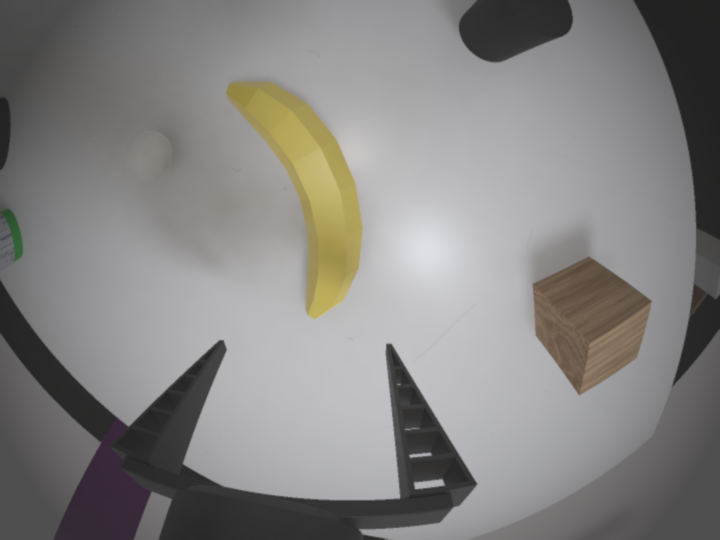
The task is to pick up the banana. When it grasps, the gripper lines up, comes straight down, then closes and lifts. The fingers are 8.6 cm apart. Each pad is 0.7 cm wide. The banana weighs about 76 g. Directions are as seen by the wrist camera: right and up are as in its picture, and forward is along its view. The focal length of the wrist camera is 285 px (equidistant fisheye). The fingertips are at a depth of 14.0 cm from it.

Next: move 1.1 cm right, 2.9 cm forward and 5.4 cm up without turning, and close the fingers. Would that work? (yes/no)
yes
